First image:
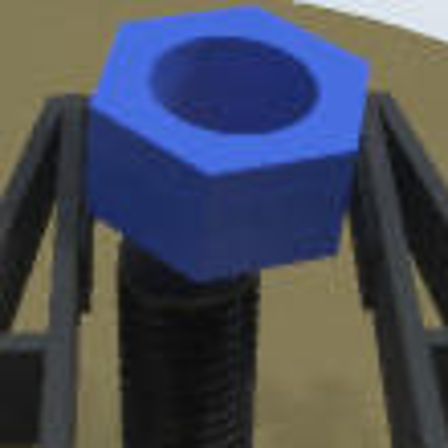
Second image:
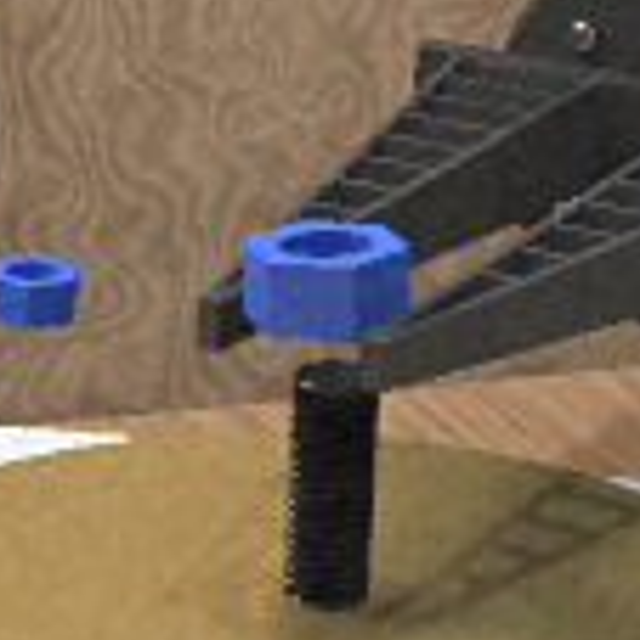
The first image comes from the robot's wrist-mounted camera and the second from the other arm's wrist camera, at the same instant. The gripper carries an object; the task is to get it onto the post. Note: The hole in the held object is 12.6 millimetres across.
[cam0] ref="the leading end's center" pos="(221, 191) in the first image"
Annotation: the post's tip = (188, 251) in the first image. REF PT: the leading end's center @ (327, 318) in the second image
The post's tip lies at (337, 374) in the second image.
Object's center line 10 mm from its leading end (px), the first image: (233, 85)
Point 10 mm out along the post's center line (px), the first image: (189, 154)
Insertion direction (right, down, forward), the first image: [0.01, 0.78, 0.63]
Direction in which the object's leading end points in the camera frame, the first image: [-0.07, 0.78, 0.62]
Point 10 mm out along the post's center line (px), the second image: (341, 303)
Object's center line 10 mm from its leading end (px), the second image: (325, 245)
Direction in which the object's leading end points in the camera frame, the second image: [0.02, 0.97, 0.24]
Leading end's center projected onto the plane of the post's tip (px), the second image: (324, 368)
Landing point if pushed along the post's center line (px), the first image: (219, 258)
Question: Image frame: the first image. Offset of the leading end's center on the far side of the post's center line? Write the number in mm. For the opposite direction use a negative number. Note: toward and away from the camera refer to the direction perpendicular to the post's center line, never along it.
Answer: -1
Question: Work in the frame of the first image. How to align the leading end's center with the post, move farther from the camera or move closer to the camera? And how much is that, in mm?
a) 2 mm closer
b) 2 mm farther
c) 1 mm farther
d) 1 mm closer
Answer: c
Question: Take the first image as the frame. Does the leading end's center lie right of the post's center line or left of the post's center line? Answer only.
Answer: Right
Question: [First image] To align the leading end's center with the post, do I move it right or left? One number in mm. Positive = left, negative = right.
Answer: 3
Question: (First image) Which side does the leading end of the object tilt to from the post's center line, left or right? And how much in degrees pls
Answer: 4 deg left
